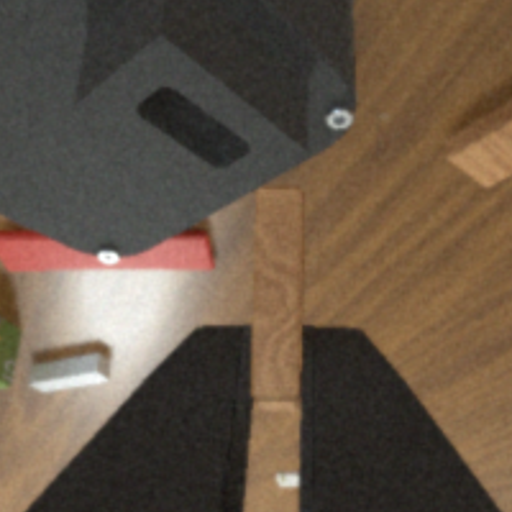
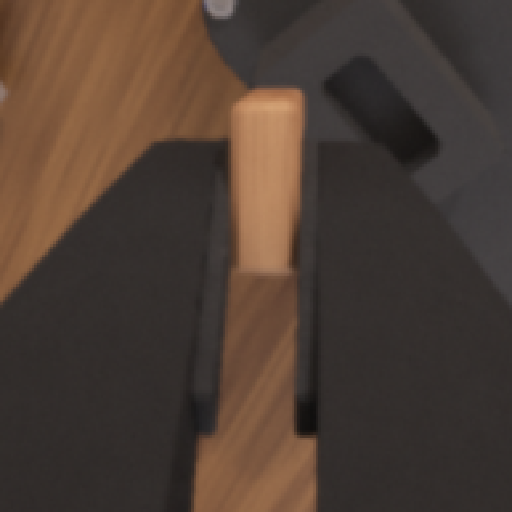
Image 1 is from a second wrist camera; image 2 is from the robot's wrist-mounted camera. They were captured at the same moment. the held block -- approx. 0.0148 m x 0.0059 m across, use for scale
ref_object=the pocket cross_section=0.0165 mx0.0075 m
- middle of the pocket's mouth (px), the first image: [195, 130]
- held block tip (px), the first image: [282, 205]
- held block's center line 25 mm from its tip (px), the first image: [278, 394]
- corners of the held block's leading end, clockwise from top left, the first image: [262, 185], [298, 186], [299, 222], [268, 222]
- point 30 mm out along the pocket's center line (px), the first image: [178, 321]
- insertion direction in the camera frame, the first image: [0.00, -0.91, 0.42]
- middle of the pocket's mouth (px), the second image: [382, 118]
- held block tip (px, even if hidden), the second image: [276, 155]
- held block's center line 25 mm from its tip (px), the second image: [265, 187]
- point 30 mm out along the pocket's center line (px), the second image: [395, 229]
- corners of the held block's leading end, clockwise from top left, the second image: [256, 94], [296, 95], [295, 215], [255, 215]
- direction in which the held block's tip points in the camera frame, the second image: [0.00, -0.14, 0.99]
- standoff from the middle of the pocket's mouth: 13 mm
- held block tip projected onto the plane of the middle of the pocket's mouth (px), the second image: [281, 115]
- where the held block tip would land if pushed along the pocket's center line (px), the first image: [283, 131]
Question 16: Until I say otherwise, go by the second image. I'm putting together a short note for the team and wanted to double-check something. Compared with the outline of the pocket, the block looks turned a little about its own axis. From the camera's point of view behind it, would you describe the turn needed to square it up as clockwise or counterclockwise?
Counterclockwise
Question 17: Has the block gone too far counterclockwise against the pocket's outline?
No
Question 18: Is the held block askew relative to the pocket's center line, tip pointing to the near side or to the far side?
far side
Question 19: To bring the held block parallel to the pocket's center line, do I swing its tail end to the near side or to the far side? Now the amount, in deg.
far side, 16°
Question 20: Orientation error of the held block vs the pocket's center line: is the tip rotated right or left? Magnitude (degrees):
left, 1°
